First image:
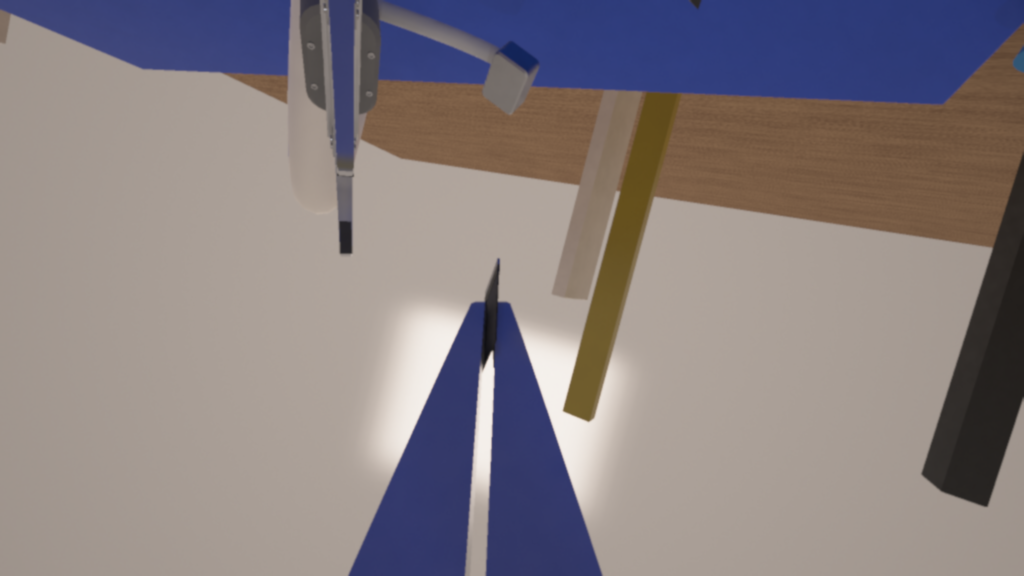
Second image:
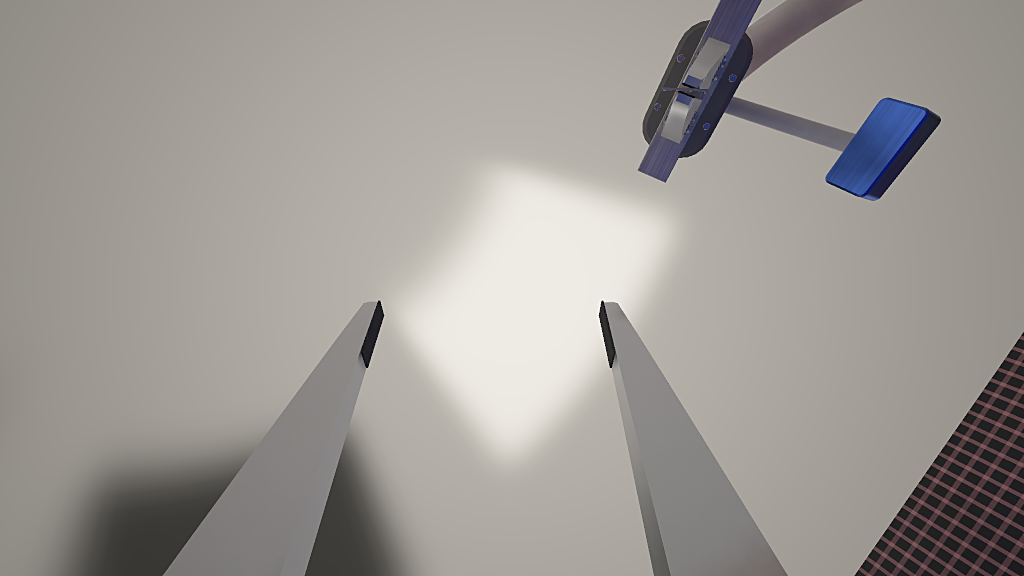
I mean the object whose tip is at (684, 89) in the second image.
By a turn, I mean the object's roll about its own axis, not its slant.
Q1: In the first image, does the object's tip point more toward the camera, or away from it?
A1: away
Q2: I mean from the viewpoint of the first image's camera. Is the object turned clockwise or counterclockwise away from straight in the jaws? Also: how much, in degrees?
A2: clockwise, 18°
